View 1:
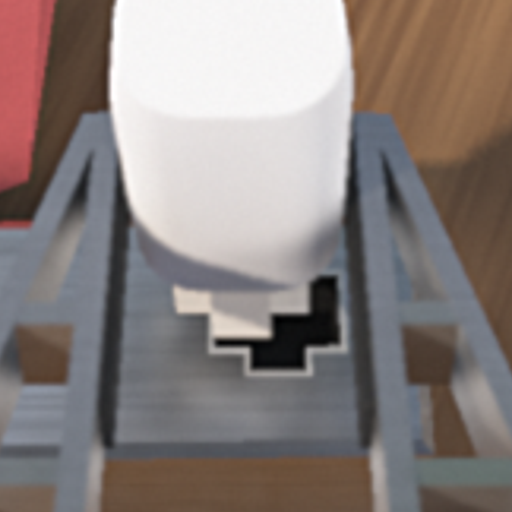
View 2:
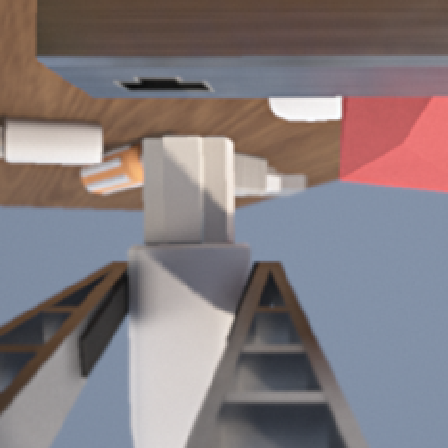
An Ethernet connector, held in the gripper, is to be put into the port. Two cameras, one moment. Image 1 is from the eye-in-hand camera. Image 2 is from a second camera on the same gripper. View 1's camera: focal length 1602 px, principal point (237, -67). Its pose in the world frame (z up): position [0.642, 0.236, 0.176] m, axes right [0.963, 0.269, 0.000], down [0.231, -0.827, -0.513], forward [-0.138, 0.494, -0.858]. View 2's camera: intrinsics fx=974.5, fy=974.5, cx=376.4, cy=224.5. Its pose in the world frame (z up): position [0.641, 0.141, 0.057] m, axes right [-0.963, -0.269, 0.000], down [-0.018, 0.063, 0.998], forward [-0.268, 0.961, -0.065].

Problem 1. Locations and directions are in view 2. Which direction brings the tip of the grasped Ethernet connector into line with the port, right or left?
left
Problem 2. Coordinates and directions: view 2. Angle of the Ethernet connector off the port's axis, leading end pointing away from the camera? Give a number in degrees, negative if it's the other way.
-1.8
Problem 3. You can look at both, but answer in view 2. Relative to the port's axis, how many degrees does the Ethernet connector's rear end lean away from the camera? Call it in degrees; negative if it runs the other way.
1.8
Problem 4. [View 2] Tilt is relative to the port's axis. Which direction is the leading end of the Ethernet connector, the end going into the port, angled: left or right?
left
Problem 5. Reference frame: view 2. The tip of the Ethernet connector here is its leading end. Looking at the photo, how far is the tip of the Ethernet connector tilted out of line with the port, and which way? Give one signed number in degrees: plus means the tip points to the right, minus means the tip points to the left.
-1.7°
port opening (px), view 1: (276, 311)
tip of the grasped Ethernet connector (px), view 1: (242, 278)
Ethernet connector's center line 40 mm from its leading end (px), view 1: (231, 68)
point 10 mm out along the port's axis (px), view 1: (279, 276)
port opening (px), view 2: (165, 86)
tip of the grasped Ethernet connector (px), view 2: (188, 139)
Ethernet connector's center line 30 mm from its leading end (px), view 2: (192, 349)
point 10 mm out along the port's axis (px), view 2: (164, 155)
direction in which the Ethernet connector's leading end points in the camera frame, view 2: [-0.02, -1.00, 0.03]
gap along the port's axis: 7.6 mm
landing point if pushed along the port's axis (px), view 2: (189, 87)
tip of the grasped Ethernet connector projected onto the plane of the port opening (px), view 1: (242, 304)
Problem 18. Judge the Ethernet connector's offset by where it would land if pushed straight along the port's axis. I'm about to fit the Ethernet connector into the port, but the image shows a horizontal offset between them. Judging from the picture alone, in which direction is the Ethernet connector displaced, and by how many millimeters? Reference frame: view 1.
Left, 3.3 mm.
